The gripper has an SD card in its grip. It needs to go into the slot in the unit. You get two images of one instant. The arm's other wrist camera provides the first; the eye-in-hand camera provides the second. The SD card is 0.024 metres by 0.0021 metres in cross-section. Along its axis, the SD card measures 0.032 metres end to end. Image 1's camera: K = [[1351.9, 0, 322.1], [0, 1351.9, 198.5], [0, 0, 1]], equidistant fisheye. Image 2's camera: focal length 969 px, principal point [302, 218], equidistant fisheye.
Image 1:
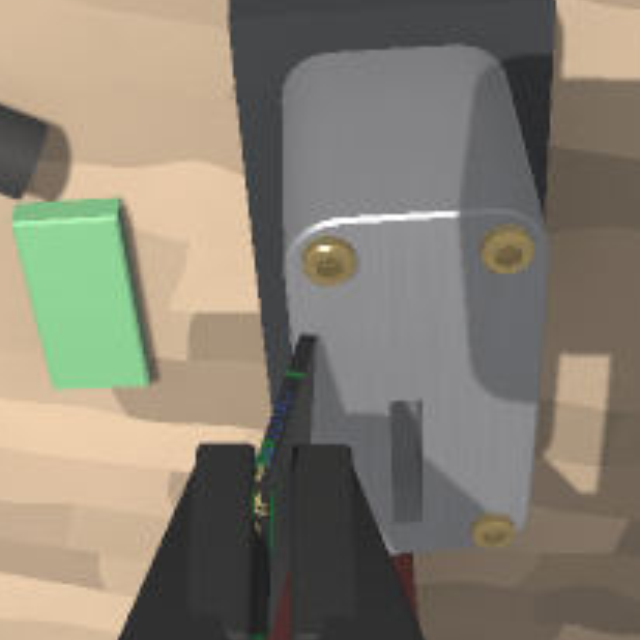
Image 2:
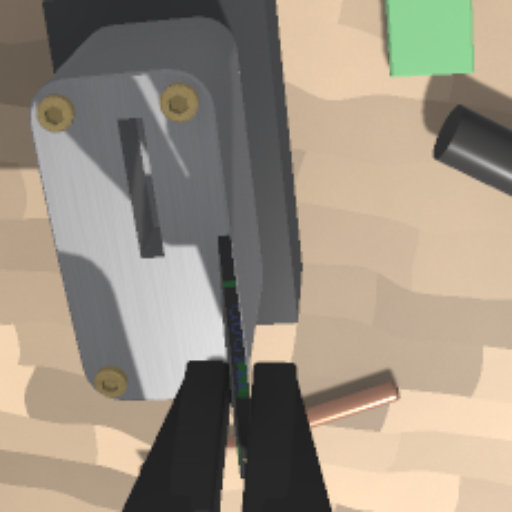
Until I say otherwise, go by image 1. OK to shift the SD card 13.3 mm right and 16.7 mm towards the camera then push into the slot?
No. That move goes the wrong way. Tilt the SD card's back end 8° right and 19° away from the camera, pivoting on its leading end. Roll it 5° counterclockwise, as seen from its back end. Move the SD card 13.3 mm right and 16.7 mm away from the camera. Then push it straight in.
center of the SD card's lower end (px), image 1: [304, 418]
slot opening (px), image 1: [407, 465]
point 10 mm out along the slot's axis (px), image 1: [412, 521]
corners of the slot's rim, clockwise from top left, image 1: [389, 401], [422, 399], [423, 522], [393, 524]
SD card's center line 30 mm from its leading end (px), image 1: [264, 548]
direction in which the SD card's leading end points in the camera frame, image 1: [0.13, -0.33, 0.93]
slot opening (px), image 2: [141, 190]
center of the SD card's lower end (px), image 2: [226, 284]
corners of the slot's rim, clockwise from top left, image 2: [117, 119], [142, 117], [164, 257], [141, 258]
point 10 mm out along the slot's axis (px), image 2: [130, 214]
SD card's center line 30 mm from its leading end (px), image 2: [243, 427]
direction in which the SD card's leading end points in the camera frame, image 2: [-0.14, -0.68, 0.72]
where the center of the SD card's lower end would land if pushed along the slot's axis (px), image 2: [229, 270]
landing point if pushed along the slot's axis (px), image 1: [303, 389]
